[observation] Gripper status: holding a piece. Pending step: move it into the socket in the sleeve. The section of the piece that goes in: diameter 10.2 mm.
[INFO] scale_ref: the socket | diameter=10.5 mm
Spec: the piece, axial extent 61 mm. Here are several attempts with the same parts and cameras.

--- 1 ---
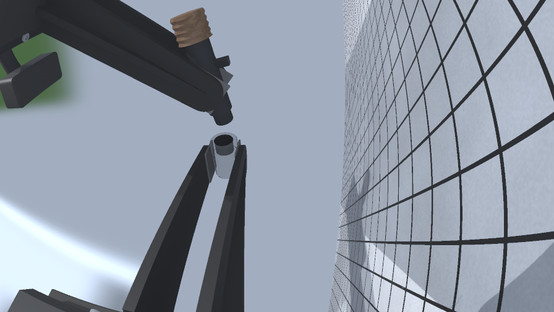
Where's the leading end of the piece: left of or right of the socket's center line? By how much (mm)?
Right, 2 mm
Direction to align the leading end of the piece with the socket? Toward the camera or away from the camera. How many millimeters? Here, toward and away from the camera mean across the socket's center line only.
Toward, 3 mm
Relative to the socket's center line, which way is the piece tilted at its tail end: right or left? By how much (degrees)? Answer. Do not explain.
Left, 12°
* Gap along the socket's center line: 11 mm

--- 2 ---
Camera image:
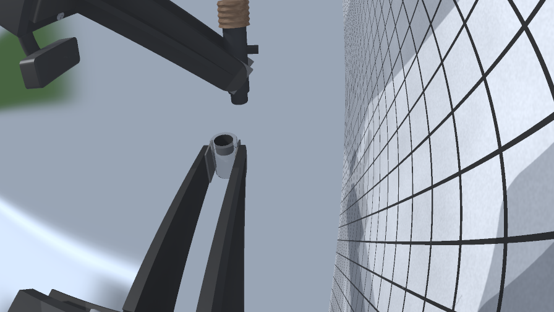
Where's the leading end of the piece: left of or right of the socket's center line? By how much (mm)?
Right, 12 mm
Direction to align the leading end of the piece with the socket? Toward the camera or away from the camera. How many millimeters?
Toward, 22 mm
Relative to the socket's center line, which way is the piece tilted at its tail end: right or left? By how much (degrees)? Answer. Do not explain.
0°
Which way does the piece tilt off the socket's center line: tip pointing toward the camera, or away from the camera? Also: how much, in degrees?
0°
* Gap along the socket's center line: 12 mm

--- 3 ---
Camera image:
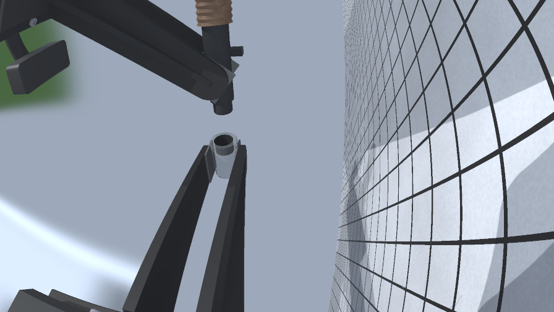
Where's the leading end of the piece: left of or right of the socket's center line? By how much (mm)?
Right, 2 mm
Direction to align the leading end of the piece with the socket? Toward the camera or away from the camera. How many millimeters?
Toward, 3 mm
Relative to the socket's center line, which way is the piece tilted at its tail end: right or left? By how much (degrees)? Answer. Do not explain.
0°
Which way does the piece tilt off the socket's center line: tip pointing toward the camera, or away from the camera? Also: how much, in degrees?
Toward, 2°
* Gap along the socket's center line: 17 mm

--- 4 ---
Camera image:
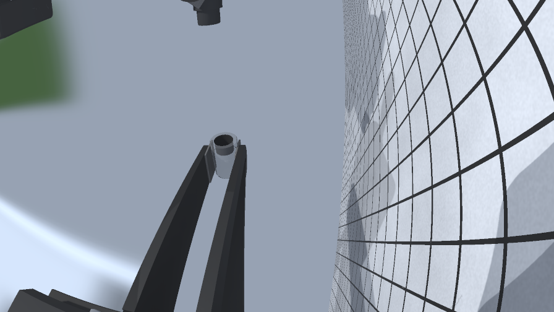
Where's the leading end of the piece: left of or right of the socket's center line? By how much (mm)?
0 mm
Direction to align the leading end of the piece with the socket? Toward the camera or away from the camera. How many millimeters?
0 mm
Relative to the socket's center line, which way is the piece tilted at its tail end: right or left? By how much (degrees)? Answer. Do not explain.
0°
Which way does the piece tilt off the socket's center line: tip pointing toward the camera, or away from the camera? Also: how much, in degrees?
0°
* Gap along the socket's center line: 64 mm

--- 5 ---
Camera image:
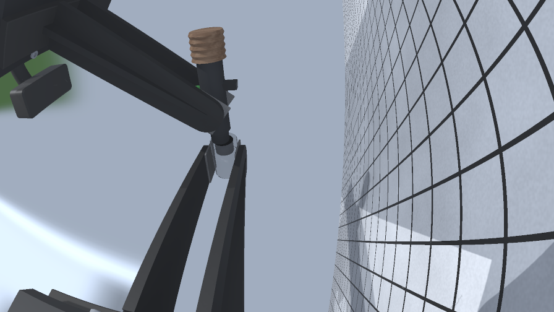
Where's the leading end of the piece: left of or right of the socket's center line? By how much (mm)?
Left, 1 mm
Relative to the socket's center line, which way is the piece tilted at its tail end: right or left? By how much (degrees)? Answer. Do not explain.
0°
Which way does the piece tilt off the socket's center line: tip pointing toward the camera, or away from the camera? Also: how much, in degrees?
Toward, 2°
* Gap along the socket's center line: 0 mm

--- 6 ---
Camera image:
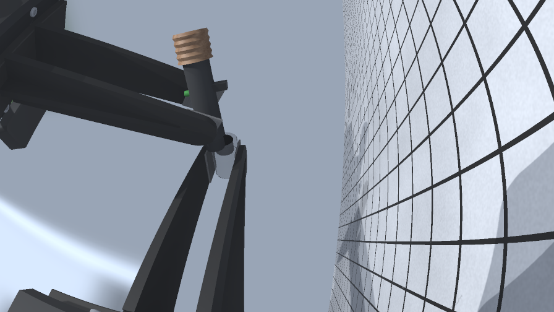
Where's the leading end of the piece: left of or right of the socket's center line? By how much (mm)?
Left, 5 mm
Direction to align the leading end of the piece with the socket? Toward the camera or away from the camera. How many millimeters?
Away, 9 mm
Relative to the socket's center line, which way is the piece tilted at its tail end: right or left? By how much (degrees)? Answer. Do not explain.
Left, 4°
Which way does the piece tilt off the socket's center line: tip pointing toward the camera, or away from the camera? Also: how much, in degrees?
Toward, 10°
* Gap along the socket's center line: 2 mm

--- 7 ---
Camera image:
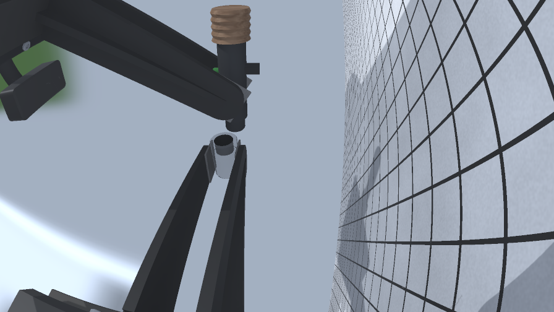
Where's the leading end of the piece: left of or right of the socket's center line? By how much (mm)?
Right, 8 mm
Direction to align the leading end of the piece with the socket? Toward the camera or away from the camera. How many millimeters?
Away, 5 mm
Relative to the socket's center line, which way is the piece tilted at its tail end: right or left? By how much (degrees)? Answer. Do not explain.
Right, 2°
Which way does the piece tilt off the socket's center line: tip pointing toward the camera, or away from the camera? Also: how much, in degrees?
Away, 3°
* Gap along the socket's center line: 11 mm

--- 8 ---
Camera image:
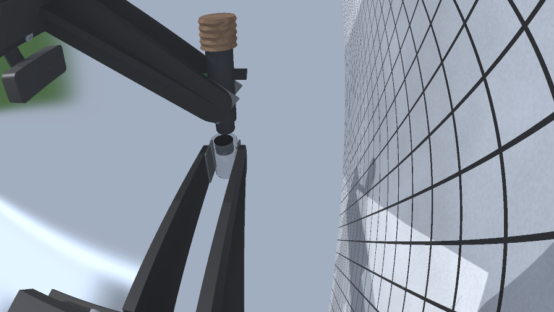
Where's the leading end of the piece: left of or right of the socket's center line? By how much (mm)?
Right, 2 mm
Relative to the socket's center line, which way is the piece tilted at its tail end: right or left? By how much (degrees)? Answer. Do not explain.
Right, 2°
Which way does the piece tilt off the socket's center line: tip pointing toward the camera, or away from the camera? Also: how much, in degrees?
Away, 2°
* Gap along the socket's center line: 7 mm
